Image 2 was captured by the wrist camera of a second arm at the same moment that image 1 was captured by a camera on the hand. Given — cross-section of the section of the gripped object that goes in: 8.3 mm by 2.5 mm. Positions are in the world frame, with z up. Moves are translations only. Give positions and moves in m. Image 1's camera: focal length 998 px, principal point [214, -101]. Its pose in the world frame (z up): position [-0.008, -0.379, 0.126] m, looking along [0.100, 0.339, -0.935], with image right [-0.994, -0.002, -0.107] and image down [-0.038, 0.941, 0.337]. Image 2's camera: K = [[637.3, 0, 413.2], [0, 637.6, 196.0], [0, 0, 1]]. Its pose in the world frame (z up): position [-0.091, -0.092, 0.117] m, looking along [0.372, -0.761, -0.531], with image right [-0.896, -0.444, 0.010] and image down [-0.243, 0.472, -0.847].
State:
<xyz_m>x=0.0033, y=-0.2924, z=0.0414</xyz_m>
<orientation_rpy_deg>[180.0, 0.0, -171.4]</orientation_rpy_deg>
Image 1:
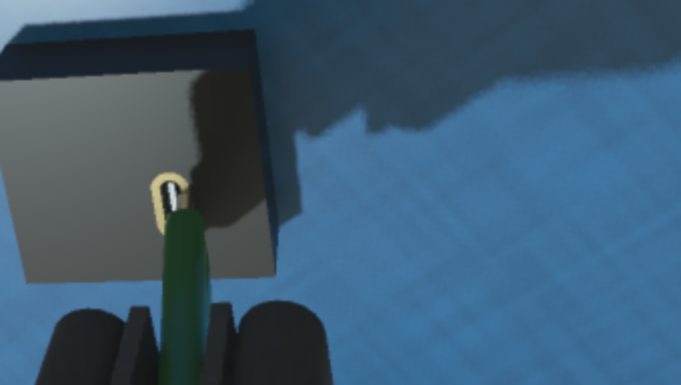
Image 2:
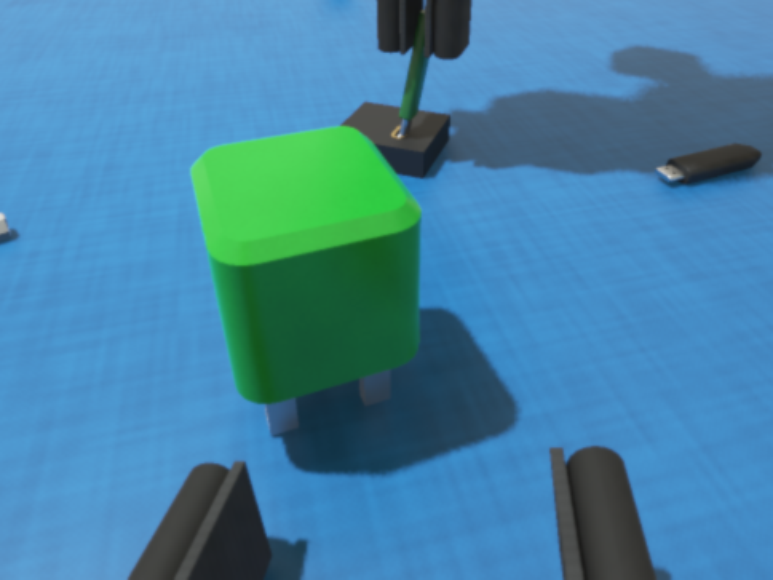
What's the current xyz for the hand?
x=0.0033, y=-0.2924, z=0.0414
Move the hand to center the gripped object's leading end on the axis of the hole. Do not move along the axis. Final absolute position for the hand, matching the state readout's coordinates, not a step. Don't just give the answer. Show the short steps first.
Now at x=0.0033, y=-0.2924, z=0.0414
Move by x=0.0022, y=-0.0014, z=0.0000
x: 0.0033 + 0.0022 = 0.0055
y: -0.2924 - 0.0014 = -0.2938
z: 0.0414 + 0.0000 = 0.0414
Final answer: x=0.0055, y=-0.2938, z=0.0414
